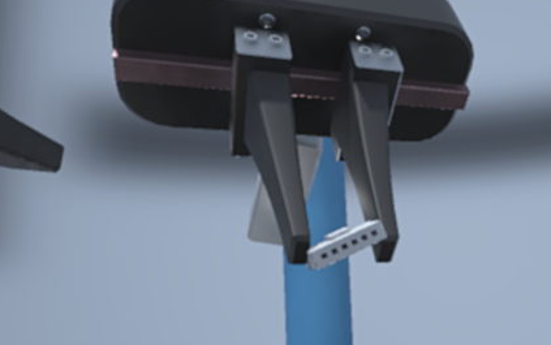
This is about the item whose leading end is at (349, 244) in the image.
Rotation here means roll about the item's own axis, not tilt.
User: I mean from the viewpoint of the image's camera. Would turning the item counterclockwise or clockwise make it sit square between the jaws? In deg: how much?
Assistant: 25 degrees clockwise
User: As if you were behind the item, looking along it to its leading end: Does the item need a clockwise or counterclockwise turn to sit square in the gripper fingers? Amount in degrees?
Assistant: 25 degrees counterclockwise
